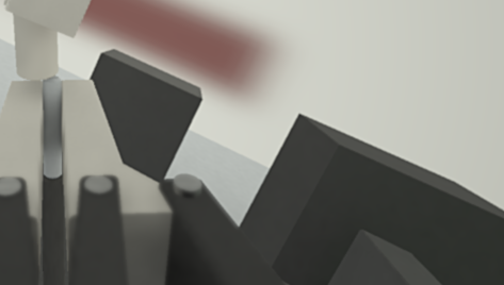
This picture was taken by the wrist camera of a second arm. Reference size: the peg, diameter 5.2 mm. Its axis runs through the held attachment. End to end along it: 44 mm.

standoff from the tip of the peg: 1 mm
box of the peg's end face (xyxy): [45, 75, 58, 78]
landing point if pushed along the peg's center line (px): (37, 76)
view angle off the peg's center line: 77°
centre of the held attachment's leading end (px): (37, 72)
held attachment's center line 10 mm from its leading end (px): (36, 37)

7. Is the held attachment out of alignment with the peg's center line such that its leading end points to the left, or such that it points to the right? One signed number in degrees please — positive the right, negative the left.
1
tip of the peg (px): (51, 77)

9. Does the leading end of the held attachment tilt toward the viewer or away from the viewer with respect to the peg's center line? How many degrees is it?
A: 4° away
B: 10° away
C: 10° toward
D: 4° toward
B

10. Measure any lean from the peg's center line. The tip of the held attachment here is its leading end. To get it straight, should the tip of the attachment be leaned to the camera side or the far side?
Lean it 10° to the camera side.
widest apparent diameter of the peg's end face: 14 px
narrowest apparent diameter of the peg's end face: 3 px
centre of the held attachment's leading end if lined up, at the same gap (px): (51, 73)
